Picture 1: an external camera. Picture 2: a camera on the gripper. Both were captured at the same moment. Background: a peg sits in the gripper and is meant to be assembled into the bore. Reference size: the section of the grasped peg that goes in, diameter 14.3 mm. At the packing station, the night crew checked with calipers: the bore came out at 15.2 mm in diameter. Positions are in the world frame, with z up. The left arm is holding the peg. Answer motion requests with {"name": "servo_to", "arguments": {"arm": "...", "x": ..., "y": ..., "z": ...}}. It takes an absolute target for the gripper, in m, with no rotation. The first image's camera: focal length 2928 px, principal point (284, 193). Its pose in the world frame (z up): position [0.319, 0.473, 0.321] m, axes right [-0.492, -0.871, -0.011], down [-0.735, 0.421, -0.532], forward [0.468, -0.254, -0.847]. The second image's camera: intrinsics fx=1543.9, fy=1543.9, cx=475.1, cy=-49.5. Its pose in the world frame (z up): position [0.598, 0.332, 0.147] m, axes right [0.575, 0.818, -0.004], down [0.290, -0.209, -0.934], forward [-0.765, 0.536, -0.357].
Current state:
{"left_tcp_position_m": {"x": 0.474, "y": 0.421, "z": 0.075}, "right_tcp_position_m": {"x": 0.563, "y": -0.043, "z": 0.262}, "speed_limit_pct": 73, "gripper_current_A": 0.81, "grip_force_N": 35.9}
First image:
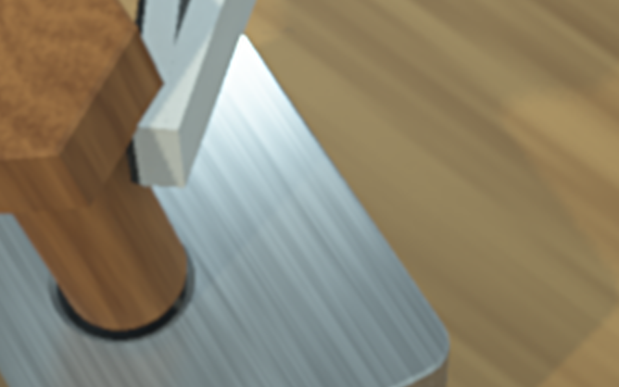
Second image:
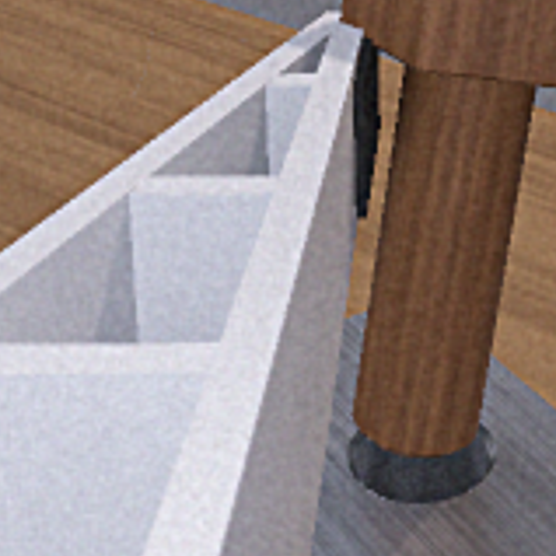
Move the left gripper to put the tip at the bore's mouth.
{"name": "servo_to", "arguments": {"arm": "left", "x": 0.475, "y": 0.421, "z": 0.073}}

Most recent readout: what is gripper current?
0.81 A
